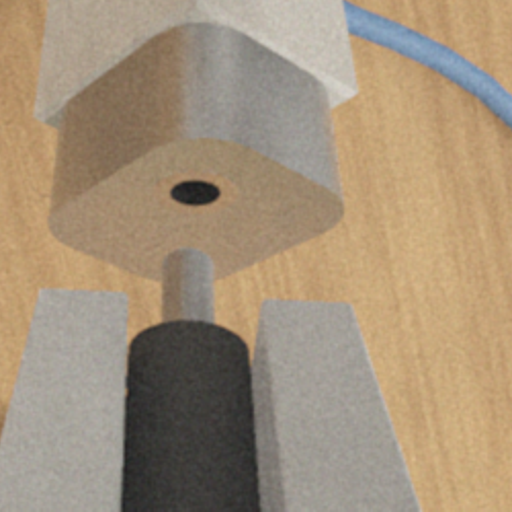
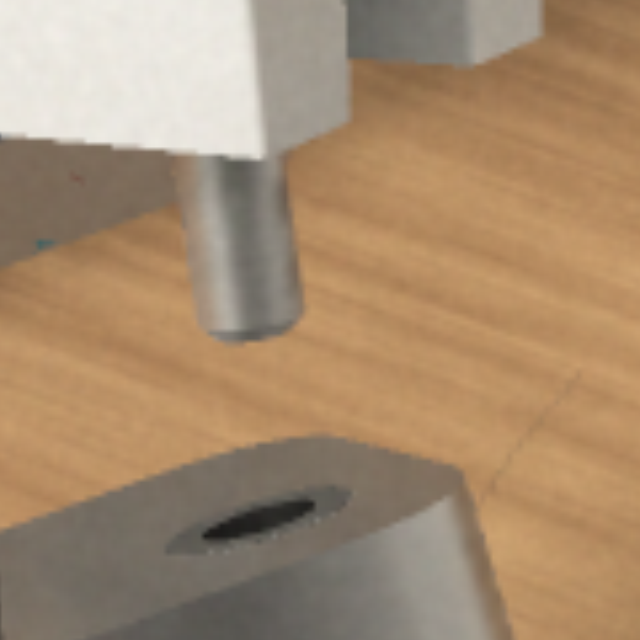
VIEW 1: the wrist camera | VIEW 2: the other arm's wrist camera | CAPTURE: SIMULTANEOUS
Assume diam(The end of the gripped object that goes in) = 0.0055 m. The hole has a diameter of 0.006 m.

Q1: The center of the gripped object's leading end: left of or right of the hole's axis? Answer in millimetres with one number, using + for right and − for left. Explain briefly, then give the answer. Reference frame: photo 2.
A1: Tip at (253, 332), hole at (259, 521)
Gap along the axis ≈ 9.3 mm
Pushed straight in, it lands at (307, 508)
Its miss has a component of 49.1 px right
Scale that way ≈ 19.95 px/mm
Offset = 49.1 / 19.95 = 2.5 mm
Answer: 2.5

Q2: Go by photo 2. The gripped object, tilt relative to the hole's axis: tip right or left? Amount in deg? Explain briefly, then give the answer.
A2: Tip at (253, 332)
10 mm back along its center line: (225, 136)
If it were straight, that would be at (195, 141)
The difference has a component of 29.4 px right
At about 20.25 px/mm, that's 29.4 / 20.25 = 1.5 mm
Its tail end leans asin(1.5 / 10) = 9° that way, so its tip points left
Answer: 9° left

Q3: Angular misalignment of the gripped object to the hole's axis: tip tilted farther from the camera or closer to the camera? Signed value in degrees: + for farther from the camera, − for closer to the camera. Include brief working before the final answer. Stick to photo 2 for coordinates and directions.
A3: If it were straight, the gripped object would be seen about 82° from end-on
It's seen about 77° from end-on
Its tail end leans 82 - 77 = 5° closer to the camera, so its tip points farther from the camera
Answer: 5
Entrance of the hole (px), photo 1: (195, 192)
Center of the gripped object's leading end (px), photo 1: (187, 258)
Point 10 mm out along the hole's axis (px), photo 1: (196, 274)
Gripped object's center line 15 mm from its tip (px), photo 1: (188, 393)
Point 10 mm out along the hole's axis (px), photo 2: (201, 331)
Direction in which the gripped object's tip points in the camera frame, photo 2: [0.15, 0.98, 0.16]
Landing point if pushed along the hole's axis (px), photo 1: (186, 182)

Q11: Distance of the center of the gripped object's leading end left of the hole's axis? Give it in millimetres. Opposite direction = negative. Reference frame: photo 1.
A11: 0.9

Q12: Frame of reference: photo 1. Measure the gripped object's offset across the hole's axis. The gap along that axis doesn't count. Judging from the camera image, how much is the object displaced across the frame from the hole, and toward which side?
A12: 0.9 mm toward the left
